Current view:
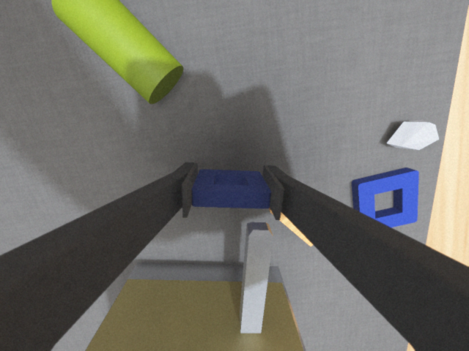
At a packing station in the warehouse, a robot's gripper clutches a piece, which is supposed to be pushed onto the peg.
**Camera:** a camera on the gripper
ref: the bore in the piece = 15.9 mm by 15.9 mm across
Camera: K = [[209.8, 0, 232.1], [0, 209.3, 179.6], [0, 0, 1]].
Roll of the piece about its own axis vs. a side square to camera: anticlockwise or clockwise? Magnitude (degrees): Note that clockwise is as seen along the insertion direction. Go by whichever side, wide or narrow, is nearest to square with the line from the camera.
anticlockwise, 3°
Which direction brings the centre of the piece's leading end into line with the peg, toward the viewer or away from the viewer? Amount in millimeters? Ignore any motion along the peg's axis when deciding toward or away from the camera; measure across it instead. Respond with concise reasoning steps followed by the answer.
Leading end at (230, 193), peg at (259, 226)
Gap along the axis ≈ 2.3 mm
Pushed straight on, it lands at (229, 197)
Its miss has a component of 25.5 px away from the viewer
Scale that way ≈ 1.01 px/mm
Offset = 25.5 / 1.01 = 25.2 mm
So: toward, 25.2 mm
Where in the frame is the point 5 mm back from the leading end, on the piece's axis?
(230, 183)
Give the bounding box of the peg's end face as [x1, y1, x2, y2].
[251, 222, 268, 230]
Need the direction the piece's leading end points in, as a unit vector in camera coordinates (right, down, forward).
[-0.05, 0.95, 0.31]
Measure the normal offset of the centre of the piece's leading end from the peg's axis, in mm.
28.9 mm
